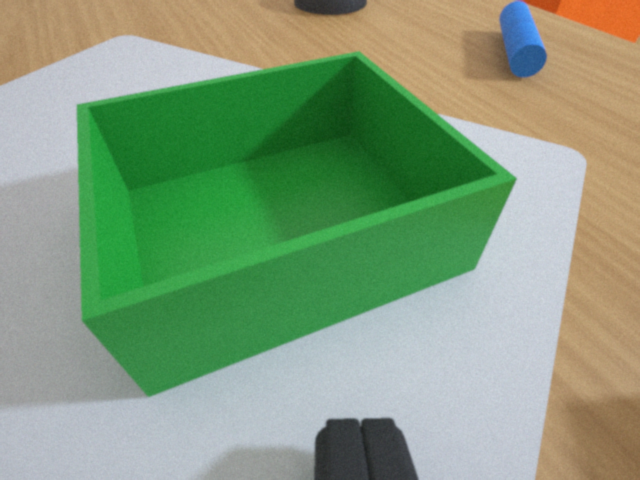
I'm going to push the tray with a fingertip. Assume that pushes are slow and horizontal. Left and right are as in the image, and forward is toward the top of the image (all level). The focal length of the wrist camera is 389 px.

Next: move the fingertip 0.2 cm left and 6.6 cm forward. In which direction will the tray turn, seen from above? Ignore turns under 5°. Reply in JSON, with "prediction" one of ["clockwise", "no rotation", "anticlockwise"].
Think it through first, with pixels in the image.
The push goes from (359, 444) to (342, 246).
In the image, it goes mostly up.
The center of mass is at (277, 199). Projected to the push's height, it's at (278, 209).
The push's line passes right of the center of mass.
Pushing up, right of the center of mass, turns it counterclockwise.
Answer: {"prediction": "anticlockwise"}

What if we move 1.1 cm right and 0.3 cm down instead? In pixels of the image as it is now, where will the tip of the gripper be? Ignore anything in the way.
(401, 447)

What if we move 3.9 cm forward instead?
(351, 309)

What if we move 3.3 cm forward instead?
(352, 327)
